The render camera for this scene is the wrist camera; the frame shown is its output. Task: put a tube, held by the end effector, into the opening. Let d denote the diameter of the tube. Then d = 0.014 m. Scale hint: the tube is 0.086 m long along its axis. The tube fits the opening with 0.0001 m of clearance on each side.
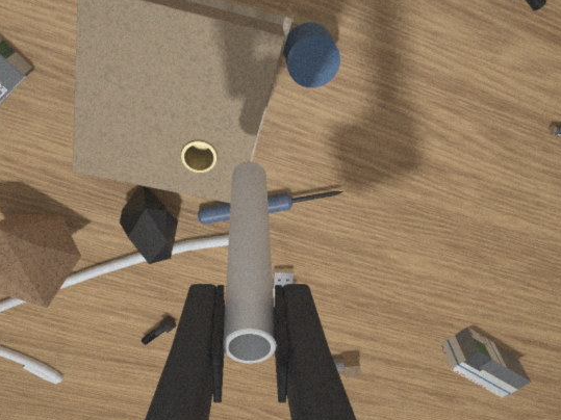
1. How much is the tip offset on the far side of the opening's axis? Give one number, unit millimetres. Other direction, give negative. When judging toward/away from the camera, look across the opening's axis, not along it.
-12
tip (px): (249, 176)
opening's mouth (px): (198, 157)
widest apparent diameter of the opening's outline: 30 px
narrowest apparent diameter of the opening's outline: 26 px
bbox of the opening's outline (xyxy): [184, 144, 213, 170]
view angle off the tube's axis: 31°
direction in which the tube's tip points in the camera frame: [0.00, -0.59, 0.81]
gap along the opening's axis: 33 mm
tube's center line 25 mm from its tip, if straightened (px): (249, 212)
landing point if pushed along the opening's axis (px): (248, 139)
